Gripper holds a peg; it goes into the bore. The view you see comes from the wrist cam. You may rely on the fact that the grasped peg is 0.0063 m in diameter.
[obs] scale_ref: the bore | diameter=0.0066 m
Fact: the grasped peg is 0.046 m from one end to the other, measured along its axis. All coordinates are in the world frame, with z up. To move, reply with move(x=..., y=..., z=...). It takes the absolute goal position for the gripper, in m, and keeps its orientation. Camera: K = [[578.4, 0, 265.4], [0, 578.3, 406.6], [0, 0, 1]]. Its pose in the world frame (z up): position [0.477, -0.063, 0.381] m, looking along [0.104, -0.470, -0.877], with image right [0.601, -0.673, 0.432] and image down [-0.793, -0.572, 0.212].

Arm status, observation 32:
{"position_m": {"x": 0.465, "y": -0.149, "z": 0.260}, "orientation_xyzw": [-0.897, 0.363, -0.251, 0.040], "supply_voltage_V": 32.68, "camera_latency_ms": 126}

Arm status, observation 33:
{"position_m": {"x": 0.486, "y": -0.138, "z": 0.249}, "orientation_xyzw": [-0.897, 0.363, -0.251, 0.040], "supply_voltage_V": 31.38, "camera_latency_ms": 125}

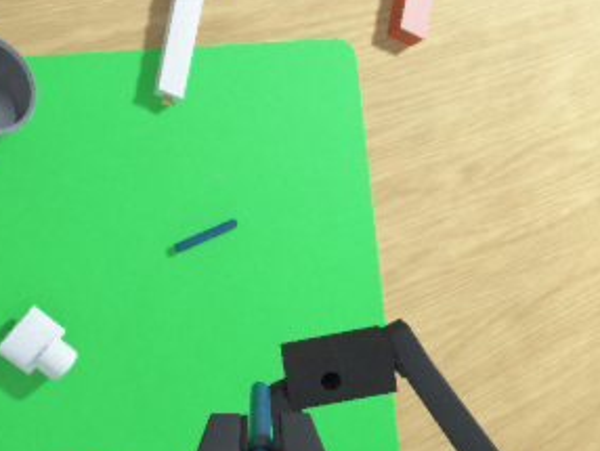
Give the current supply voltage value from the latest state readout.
31.38 V

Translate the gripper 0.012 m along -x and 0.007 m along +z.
move(x=0.474, y=-0.138, z=0.256)
